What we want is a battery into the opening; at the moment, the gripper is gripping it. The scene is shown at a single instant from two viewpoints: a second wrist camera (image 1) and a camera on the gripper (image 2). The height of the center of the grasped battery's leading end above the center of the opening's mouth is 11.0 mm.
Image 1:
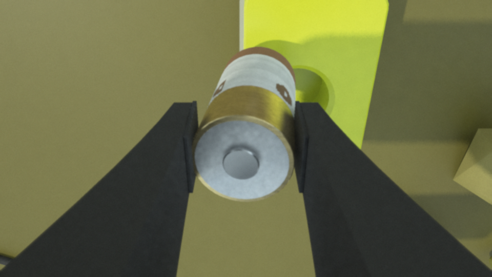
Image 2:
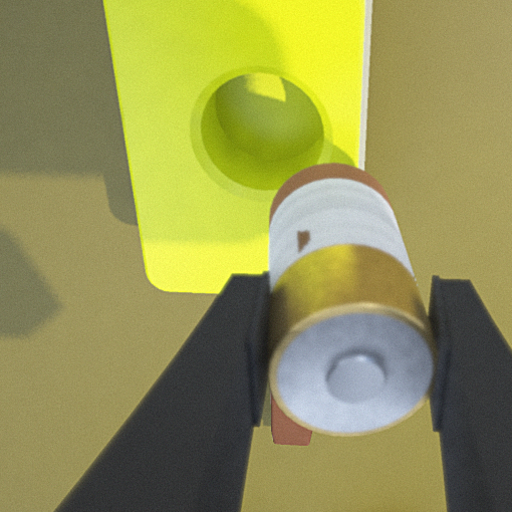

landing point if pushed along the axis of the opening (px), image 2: (332, 195)

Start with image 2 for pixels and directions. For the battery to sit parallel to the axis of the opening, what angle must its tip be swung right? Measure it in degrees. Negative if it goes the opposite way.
+6

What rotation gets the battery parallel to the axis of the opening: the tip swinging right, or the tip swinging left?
right
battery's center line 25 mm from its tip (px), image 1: (251, 114)

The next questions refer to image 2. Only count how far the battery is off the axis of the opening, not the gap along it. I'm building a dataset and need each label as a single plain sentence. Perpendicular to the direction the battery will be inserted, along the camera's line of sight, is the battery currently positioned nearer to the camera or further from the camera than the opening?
It is positioned further from the camera.

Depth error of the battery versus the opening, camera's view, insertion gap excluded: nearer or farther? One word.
farther
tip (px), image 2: (330, 218)
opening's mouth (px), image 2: (261, 138)
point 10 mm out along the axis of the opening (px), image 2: (255, 156)
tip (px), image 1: (258, 81)
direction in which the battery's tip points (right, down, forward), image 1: [0.11, -0.52, 0.85]
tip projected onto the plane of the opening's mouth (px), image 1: (258, 70)
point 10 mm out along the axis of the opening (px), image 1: (299, 113)

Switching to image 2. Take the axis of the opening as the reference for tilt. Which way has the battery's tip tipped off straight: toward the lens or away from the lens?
Away from the lens, by 2°.
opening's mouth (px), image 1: (296, 102)
